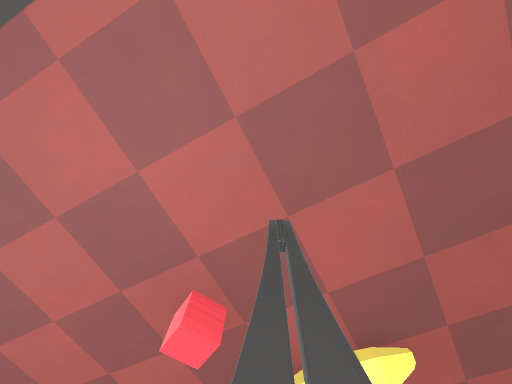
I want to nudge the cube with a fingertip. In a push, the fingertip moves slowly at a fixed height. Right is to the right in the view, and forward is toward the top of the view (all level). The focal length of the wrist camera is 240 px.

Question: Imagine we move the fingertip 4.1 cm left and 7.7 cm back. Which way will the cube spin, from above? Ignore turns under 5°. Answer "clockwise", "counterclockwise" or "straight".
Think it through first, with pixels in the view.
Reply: The push goes from (279, 224) to (209, 330).
In the view, it goes mostly down.
The center of mass is at (195, 328). Projected to the push's height, it's at (196, 323).
The push's line passes right of the center of mass.
Pushing down, right of the center of mass, turns it clockwise.
Answer: clockwise
